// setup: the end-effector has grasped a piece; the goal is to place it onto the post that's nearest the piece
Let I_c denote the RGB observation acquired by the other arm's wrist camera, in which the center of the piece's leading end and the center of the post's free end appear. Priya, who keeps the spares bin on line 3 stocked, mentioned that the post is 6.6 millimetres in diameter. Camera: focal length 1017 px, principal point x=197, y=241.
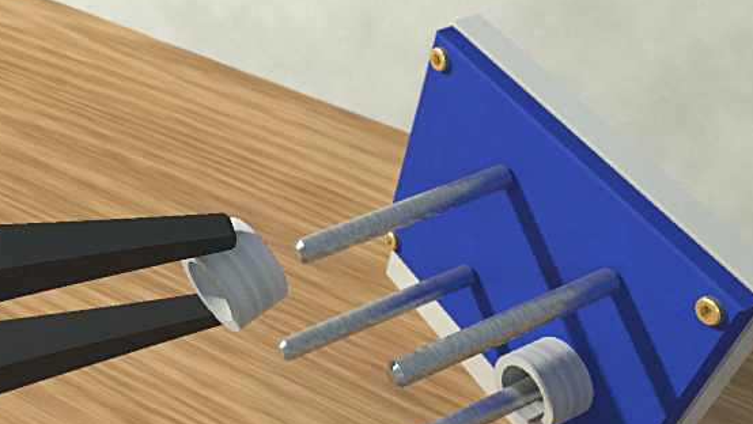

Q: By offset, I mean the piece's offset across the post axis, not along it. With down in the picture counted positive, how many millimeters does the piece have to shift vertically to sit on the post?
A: 2.5 mm

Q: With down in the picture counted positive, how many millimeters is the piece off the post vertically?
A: -2.5 mm

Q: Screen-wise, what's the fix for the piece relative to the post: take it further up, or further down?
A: Take it further down on the screen.

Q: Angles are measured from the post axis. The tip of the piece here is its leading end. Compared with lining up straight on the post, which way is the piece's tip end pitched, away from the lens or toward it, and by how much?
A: Toward the lens, 5°

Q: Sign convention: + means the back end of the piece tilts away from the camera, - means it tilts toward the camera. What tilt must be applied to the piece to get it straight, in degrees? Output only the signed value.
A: -5

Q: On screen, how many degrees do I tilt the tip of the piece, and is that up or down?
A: 14°, down

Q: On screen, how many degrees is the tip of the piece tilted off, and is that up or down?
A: 14°, up

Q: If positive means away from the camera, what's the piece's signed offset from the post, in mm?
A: -9.8 mm

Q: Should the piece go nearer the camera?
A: No
